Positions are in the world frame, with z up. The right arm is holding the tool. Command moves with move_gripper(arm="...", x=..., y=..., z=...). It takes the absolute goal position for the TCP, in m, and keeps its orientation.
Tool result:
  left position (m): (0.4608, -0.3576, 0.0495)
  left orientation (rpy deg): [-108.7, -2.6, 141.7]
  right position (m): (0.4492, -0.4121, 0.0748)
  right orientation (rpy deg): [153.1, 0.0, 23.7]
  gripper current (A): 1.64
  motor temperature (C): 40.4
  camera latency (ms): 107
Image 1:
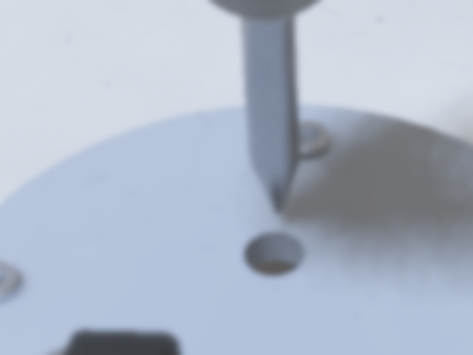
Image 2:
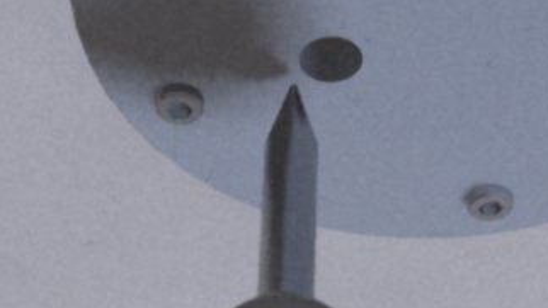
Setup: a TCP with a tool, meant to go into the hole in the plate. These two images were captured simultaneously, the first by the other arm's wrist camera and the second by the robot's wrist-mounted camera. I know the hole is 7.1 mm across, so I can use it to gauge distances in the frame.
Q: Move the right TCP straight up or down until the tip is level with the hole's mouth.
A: move_gripper(arm="right", x=0.4492, y=-0.4121, z=0.0727)
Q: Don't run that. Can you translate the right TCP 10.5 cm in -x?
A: move_gripper(arm="right", x=0.3442, y=-0.4121, z=0.0748)
